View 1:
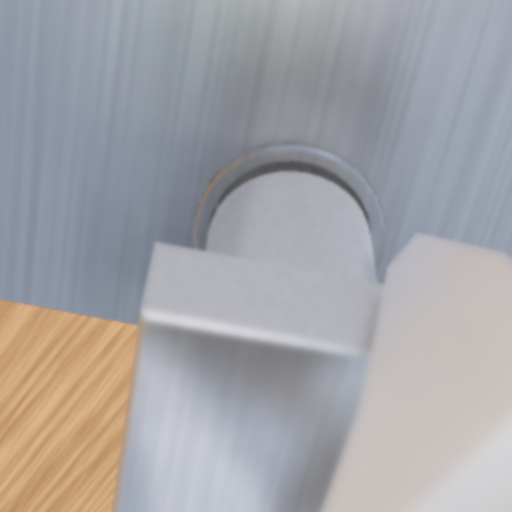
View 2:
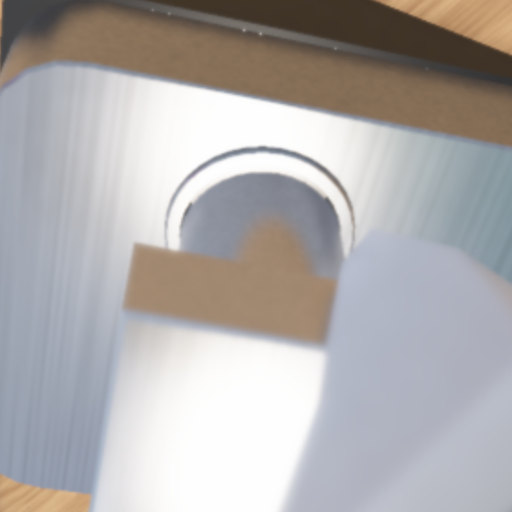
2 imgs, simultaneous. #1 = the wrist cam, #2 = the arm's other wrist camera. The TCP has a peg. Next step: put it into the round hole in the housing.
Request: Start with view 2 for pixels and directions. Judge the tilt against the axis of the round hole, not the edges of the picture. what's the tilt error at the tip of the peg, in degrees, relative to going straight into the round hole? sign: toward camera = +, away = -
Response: -5°
